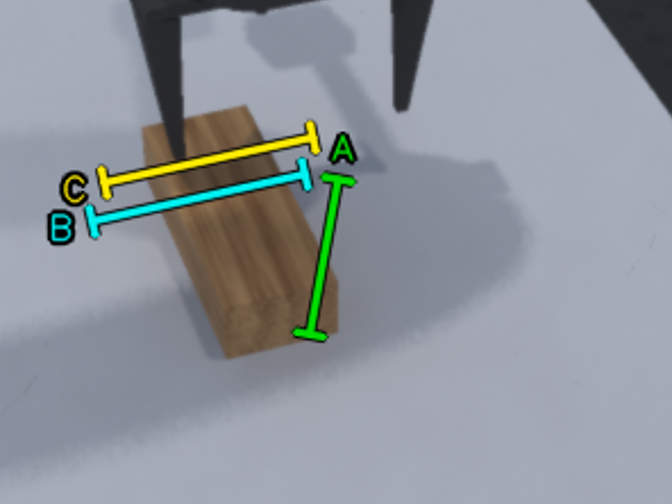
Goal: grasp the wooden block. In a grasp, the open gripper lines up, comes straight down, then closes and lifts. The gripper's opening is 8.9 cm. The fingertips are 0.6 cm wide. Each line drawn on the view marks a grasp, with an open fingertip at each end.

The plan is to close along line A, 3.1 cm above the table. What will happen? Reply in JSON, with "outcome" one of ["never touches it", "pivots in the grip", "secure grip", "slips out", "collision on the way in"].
{"outcome": "never touches it"}
